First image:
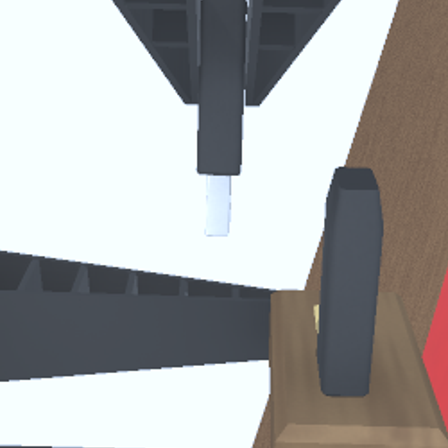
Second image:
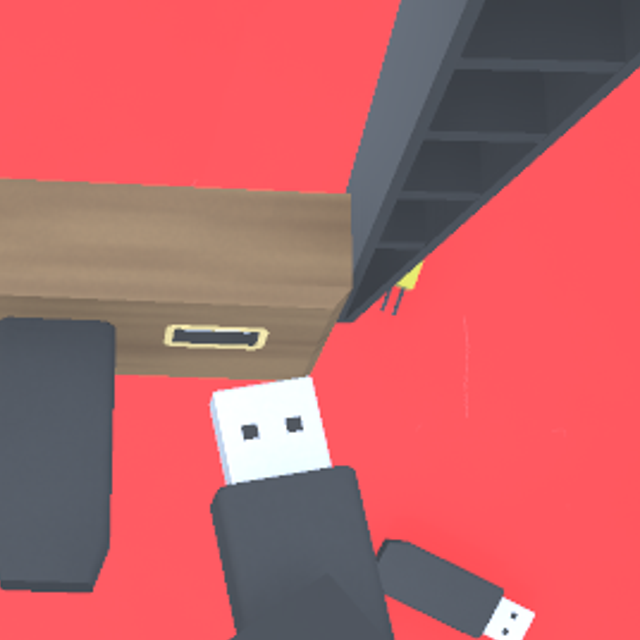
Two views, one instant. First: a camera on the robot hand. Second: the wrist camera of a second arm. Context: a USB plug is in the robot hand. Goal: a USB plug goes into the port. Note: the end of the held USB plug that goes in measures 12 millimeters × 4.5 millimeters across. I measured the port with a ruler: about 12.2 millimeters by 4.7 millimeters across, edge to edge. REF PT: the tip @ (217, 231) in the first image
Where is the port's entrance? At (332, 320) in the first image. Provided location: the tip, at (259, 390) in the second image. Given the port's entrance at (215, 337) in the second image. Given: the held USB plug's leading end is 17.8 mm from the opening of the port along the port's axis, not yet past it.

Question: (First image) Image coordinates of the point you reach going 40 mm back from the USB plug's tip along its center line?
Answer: (224, 23)
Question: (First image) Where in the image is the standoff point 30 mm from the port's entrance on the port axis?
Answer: (341, 179)
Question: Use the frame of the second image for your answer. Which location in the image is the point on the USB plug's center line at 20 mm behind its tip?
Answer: (294, 549)
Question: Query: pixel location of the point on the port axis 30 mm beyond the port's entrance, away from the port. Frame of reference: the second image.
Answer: (213, 540)
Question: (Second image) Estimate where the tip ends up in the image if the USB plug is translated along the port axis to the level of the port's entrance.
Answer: (259, 255)
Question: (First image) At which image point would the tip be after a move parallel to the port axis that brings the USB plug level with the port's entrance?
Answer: (217, 311)
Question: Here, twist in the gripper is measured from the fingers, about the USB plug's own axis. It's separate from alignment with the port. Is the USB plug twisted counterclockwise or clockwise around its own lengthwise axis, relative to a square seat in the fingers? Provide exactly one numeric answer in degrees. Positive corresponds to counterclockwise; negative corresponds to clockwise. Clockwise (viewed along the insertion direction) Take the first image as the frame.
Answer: -2
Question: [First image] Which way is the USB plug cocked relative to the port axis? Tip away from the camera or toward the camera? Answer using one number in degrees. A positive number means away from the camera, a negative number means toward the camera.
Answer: -12
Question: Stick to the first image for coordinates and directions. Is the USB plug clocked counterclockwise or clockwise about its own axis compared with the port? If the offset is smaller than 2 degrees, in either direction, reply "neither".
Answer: neither
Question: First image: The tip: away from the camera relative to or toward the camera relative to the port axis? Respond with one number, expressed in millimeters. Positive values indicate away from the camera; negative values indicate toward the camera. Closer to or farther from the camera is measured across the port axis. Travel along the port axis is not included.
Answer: 2
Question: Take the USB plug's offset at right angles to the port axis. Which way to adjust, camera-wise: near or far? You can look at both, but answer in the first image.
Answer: Near.
